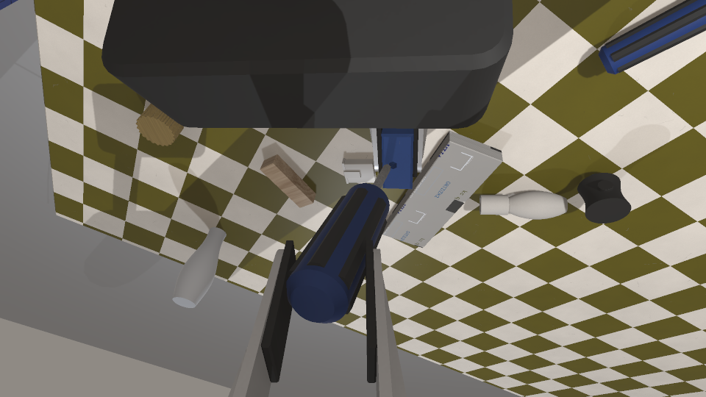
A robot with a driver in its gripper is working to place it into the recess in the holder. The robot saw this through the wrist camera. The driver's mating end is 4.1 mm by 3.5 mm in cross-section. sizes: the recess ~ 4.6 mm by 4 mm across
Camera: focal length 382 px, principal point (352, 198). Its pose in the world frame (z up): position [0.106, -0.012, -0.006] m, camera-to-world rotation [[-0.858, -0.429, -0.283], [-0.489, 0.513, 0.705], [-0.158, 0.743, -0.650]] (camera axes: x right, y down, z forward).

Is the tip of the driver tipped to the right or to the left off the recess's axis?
Right

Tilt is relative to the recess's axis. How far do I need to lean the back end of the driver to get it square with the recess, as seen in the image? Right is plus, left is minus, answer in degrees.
8°

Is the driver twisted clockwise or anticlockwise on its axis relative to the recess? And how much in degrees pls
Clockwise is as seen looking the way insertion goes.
Can't tell exactly from this view: somewhere between 11 deg clockwise and 23 deg anticlockwise. I'd look again from closer, or from another side.

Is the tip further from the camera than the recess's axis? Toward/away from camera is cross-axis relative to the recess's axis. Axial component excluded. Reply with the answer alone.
Yes

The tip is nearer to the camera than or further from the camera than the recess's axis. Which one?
Further

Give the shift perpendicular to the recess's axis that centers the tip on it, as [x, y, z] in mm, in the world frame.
[-1.8, -2.2, -0.2]

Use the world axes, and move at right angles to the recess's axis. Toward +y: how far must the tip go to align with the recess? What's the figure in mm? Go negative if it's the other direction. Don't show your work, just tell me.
-2.2

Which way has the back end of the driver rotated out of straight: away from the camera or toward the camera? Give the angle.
Toward the camera, 8°

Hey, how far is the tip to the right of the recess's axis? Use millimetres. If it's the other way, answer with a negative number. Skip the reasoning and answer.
-2.6

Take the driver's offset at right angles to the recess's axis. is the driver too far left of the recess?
yes

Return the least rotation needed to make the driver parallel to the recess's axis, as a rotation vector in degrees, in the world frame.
[-4, -10, -2]

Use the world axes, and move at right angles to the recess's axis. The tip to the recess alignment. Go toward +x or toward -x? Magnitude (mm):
1.8 mm -x

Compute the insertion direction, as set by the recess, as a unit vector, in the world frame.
[-0.12, 0.20, -0.97]
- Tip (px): (387, 167)
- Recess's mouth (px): (392, 165)
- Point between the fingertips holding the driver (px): (330, 257)
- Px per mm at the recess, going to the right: 2.0
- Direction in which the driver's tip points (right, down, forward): [0.27, -0.43, 0.86]
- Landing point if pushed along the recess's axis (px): (387, 166)
